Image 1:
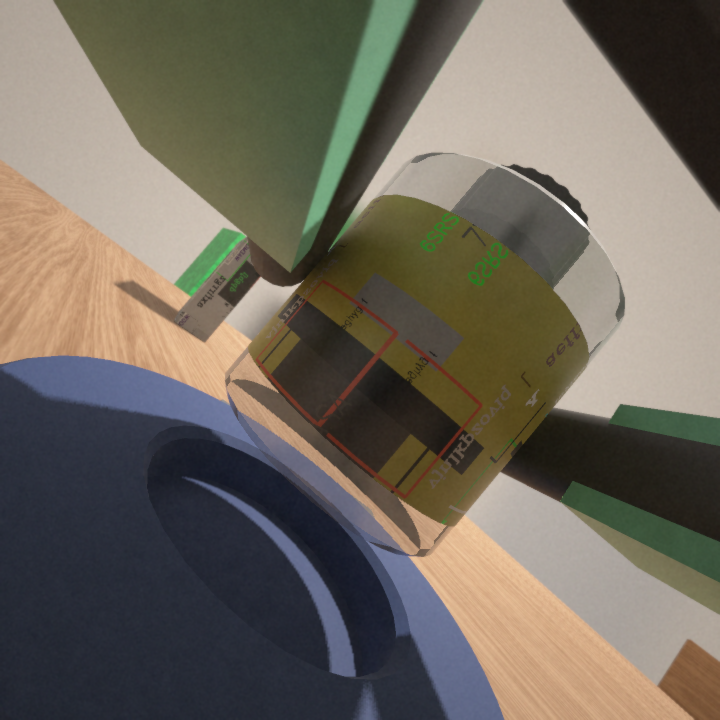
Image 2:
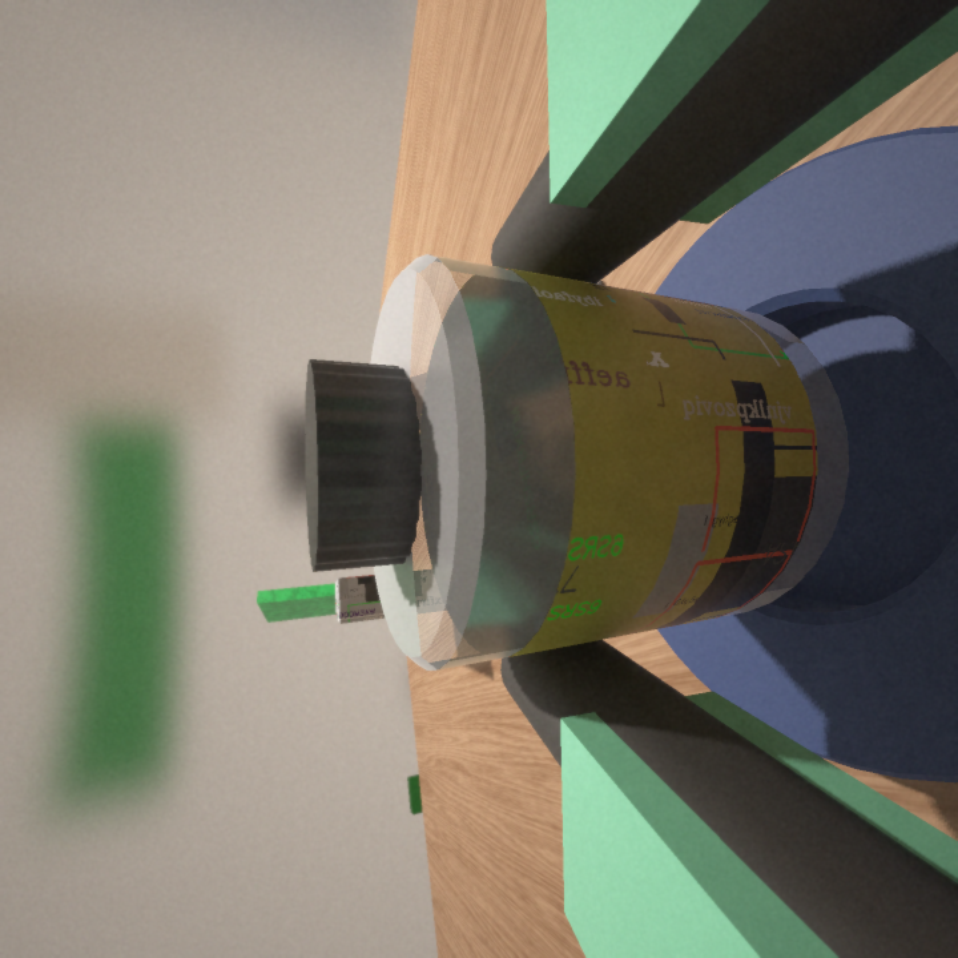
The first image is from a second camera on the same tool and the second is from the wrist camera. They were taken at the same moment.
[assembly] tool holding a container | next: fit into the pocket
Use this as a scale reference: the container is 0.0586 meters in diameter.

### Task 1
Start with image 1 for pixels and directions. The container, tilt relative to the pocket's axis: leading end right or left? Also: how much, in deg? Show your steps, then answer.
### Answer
Leading end at (327, 455)
50 mm back along its center line: (466, 290)
If it were straight, that would be at (457, 289)
The difference has a component of 7.7 px right
At about 4.24 px/mm, that's 7.7 / 4.24 = 1.8 mm
Its rear end leans asin(1.8 / 50) = 2° that way, so its leading end points left
So: left, 2°

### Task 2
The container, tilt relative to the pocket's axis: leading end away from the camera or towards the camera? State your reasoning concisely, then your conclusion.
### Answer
Leading end at (327, 455)
50 mm back along its center line: (466, 290)
If it were straight, that would be at (457, 289)
The difference has a component of 5.5 px towards the camera
At about 1.76 px/mm, that's 5.5 / 1.76 = 3.1 mm
Its rear end leans asin(3.1 / 50) = 4° that way, so its leading end points away from the camera
So: away

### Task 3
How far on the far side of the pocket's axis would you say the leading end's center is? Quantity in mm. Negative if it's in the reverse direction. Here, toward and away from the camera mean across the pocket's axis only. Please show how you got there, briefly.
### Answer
Image 1: leading end at (327, 455), pocket at (288, 521)
Image 2: leading end at (691, 463), pocket at (770, 459)
Let g be the gap along the axis, d the offset away from image 1's camera, and s the offset to the right in image 1
s ≈ -2.2 mm
In image 1 it looks 15.5 mm out along the axis: 0.93 g + 0.36 d + 0.01 s = 15.5
In image 2 it looks 13.5 mm out along the axis: 0.63 g + 0.74 d - 0.25 s = 13.5
Solving: g = 14.8 mm, d = 4.9 mm
So: +4.9

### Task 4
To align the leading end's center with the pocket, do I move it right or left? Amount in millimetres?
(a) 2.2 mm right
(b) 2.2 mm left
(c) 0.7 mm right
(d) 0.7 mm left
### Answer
a
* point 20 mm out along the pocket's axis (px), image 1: (347, 445)
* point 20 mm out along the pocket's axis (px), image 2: (691, 461)
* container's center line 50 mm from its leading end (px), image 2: (458, 465)
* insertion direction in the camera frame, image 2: [0.95, -0.03, 0.32]
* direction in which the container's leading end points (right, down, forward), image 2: [0.92, -0.02, 0.39]
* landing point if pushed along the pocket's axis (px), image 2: (746, 462)
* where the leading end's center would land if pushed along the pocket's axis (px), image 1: (286, 507)

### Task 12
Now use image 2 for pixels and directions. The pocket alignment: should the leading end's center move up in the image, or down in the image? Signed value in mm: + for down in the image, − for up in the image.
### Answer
-0.4
